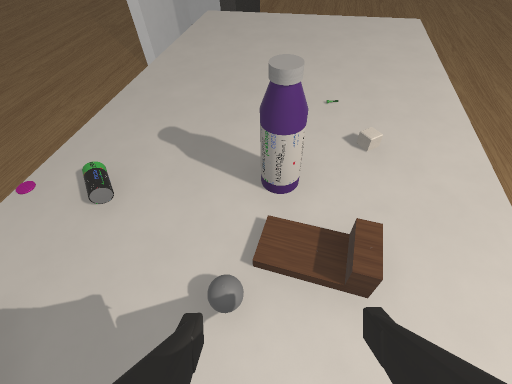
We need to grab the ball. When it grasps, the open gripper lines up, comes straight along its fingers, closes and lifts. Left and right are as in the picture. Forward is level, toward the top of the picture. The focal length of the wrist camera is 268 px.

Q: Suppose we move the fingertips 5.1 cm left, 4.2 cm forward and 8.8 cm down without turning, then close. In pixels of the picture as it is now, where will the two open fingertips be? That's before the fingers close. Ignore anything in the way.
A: (168, 302) and (260, 299)

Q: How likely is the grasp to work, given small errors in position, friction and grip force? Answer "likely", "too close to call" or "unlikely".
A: likely

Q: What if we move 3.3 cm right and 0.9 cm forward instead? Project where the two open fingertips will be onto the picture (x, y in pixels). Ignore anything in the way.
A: (270, 308) and (423, 303)

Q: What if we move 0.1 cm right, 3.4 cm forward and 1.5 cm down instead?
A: (216, 275) and (343, 271)

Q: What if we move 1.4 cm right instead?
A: (231, 328) and (390, 322)
